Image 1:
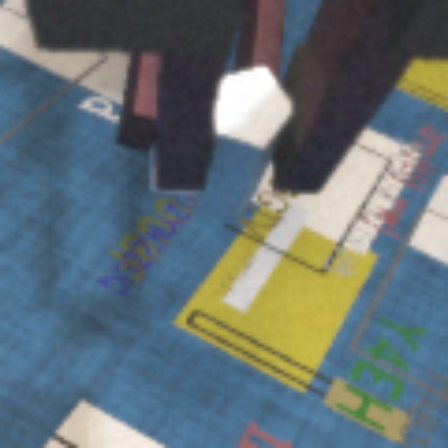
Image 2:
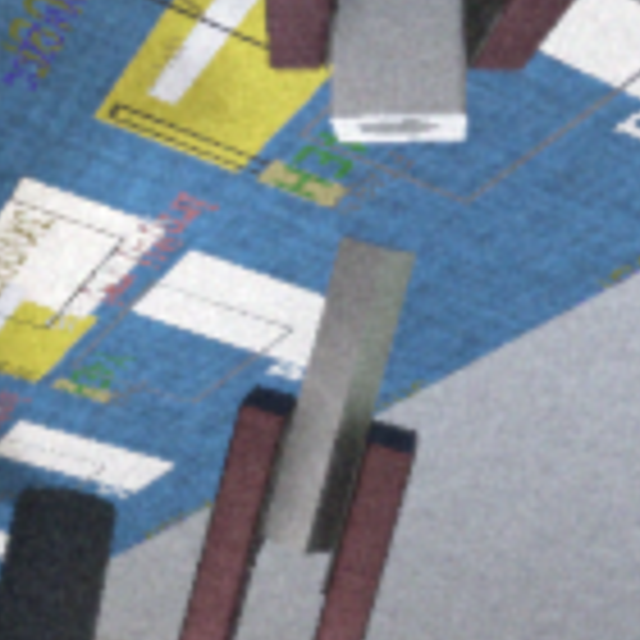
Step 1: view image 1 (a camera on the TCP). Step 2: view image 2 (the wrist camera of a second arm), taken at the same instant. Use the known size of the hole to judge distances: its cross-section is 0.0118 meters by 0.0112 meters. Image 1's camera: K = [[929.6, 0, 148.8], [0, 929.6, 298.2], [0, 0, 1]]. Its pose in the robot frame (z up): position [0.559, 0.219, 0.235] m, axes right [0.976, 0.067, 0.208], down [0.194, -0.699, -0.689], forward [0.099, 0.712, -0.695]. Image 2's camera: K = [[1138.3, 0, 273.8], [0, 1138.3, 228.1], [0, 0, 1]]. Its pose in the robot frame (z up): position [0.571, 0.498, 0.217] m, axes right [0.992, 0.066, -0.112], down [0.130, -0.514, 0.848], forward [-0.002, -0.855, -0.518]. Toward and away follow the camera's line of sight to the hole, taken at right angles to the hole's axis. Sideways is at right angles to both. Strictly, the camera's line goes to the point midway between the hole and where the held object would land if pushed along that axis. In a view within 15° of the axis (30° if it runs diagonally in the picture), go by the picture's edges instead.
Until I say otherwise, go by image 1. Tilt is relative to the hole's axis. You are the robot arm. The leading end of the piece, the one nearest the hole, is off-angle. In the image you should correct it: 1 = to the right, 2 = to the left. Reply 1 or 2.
2
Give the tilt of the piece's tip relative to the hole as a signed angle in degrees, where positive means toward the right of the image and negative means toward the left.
+7°
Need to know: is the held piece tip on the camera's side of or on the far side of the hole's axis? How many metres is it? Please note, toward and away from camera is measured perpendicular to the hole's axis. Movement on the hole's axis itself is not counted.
camera's side, 0.022 m
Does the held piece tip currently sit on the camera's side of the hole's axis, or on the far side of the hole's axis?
camera's side
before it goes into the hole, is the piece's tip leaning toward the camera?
no
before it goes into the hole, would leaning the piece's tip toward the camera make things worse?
no
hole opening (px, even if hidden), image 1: [218, 115]
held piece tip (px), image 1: [222, 195]
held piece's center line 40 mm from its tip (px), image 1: [245, 122]
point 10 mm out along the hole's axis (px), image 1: [236, 91]
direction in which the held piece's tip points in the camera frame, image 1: [-0.01, 0.15, 0.99]
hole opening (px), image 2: [399, 129]
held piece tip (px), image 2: [376, 242]
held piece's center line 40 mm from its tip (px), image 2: [307, 499]
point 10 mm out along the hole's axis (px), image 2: [400, 208]
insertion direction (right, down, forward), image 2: [0.00, -0.99, 0.11]
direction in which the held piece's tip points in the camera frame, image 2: [0.25, -0.96, -0.10]
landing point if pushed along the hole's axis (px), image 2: [375, 161]
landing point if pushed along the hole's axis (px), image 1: [200, 220]
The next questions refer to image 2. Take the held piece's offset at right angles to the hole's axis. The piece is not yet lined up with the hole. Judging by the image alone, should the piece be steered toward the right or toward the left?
Toward the right
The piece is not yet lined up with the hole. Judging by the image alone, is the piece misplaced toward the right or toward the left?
Toward the left
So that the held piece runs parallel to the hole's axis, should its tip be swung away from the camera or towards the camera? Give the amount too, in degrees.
away, 11 deg
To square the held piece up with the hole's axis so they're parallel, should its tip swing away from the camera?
yes
